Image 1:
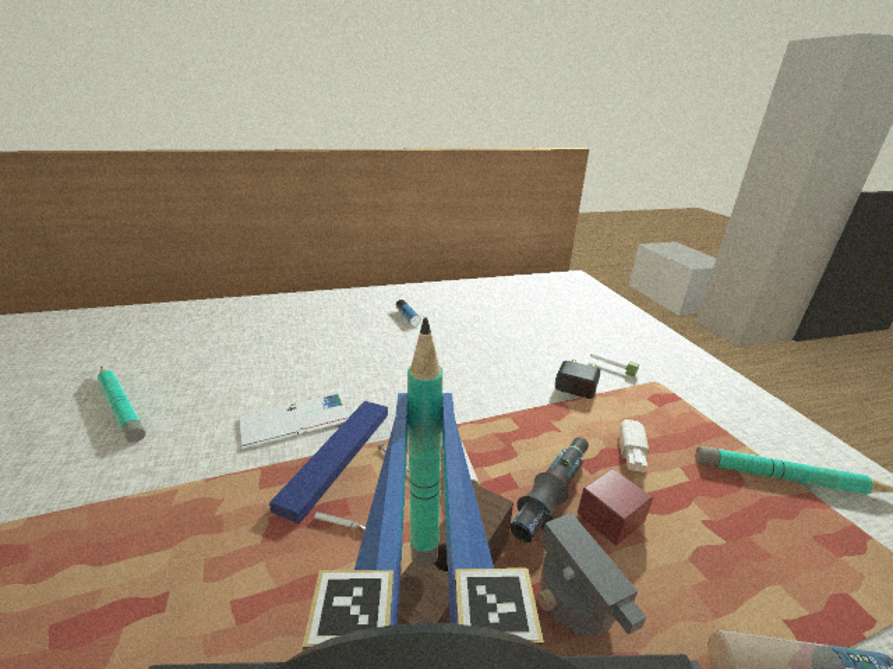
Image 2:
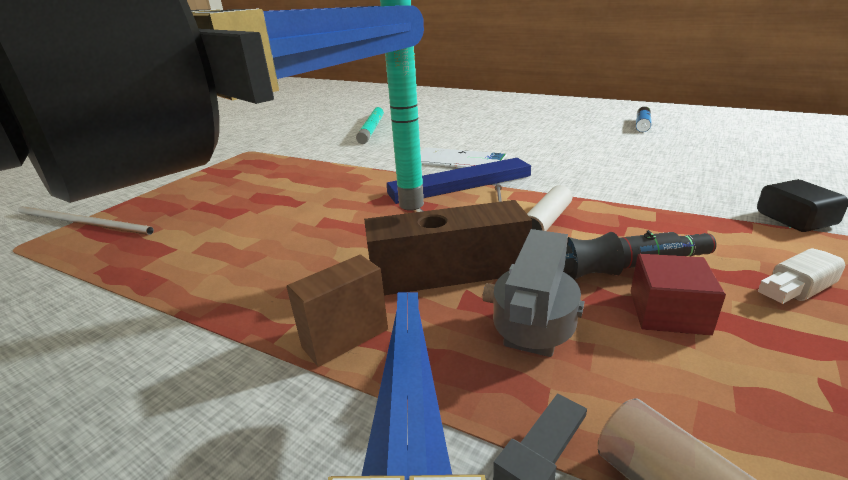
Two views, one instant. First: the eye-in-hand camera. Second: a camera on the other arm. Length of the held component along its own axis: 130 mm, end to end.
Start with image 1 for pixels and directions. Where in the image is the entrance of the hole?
(446, 557)
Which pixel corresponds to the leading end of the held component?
(424, 555)
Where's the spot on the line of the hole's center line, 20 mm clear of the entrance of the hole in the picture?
(447, 530)
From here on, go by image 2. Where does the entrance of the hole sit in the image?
(432, 221)
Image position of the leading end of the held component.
(411, 205)
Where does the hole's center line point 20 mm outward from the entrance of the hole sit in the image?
(430, 186)
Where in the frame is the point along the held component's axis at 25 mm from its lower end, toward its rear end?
(408, 161)
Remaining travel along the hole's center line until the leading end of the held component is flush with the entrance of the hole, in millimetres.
7.2 mm
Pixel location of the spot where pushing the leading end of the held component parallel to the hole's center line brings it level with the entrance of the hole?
(412, 217)
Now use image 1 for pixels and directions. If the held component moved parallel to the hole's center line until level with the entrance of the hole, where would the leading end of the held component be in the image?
(424, 565)
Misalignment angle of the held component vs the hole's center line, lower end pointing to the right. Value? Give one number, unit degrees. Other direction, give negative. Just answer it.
0
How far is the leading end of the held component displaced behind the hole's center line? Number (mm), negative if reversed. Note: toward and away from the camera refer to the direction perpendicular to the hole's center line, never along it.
-4.7
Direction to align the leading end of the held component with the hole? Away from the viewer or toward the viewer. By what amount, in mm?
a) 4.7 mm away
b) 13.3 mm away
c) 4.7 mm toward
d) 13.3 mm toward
a
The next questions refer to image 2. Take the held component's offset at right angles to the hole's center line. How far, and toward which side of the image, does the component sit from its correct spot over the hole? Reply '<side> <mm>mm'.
left 10.7mm
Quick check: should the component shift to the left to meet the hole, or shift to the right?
It should shift to the right.
